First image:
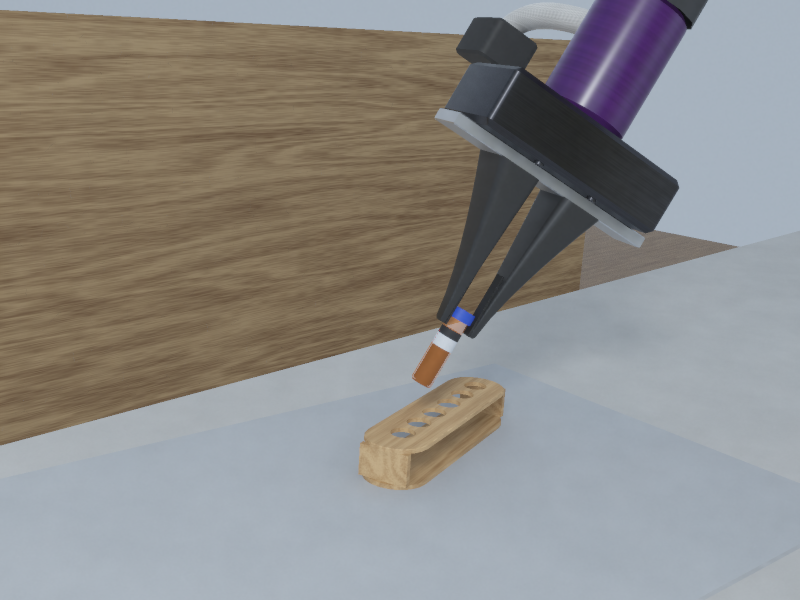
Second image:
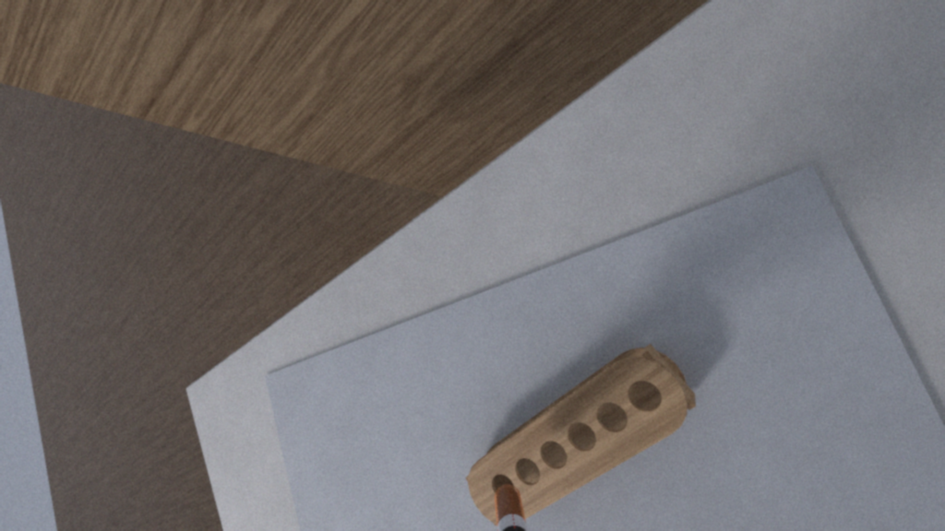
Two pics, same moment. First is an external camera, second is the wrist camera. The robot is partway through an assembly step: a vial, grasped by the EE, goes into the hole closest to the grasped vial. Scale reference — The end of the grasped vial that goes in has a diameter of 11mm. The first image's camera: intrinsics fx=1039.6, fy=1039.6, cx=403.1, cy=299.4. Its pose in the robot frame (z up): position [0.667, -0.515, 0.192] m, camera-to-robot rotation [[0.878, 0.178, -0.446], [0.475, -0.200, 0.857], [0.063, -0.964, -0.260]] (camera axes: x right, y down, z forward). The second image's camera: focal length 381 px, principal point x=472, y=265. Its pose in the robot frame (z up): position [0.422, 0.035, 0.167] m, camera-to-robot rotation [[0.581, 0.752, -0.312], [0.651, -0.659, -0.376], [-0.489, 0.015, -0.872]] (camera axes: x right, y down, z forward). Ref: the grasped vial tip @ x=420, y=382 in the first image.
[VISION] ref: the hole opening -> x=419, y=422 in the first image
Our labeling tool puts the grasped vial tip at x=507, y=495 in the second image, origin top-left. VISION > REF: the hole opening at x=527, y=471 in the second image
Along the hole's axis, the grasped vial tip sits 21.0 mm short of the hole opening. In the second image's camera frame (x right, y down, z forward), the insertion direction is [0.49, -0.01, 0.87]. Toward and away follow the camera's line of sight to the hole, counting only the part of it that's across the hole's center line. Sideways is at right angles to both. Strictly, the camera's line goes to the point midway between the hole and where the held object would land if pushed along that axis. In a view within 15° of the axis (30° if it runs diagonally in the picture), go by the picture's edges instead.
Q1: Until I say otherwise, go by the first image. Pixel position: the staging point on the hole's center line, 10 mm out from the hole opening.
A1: x=420, y=403
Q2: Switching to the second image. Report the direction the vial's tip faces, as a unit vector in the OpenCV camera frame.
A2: [0.00, 0.00, 1.00]
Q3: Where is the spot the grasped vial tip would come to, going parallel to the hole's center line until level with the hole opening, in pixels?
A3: x=525, y=471
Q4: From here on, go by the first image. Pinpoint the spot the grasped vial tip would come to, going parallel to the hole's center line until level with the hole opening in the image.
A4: x=417, y=422
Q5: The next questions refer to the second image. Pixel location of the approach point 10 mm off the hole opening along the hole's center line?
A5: x=519, y=482
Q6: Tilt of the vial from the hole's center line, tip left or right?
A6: left
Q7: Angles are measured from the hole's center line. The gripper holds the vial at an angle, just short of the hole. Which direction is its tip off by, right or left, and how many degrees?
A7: Left, 24 degrees
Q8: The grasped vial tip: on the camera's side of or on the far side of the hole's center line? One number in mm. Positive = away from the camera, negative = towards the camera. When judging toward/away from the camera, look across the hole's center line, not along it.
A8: 0.8
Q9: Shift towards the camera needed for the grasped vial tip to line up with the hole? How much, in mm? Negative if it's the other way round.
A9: 0.8
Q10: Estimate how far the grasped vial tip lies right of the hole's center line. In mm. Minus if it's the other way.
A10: -0.6
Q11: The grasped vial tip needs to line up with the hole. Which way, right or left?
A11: right
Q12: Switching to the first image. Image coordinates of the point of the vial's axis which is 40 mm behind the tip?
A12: x=461, y=313
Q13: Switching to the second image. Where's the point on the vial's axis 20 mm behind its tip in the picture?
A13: x=512, y=528
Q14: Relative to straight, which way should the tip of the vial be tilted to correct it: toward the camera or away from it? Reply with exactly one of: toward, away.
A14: toward
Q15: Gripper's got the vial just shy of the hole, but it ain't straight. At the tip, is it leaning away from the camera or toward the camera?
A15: Away
